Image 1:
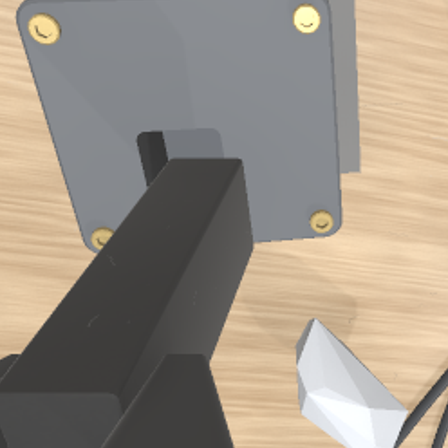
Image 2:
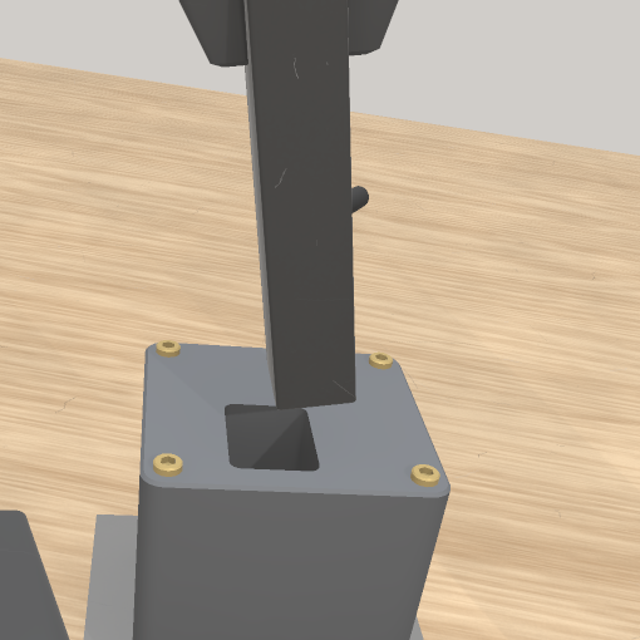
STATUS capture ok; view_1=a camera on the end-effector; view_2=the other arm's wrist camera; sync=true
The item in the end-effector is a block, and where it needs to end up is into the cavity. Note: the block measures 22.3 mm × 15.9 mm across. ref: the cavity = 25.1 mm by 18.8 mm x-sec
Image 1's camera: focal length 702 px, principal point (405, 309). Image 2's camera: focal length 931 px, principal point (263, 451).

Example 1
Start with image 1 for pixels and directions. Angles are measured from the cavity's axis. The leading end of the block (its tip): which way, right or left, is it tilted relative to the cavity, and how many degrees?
Right, 10°
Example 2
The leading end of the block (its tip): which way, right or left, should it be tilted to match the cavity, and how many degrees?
Left, 10°
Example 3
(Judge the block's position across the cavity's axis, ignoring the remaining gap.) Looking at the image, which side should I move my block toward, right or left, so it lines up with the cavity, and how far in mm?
Left, 6 mm
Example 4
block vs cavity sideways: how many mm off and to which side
6 mm, right
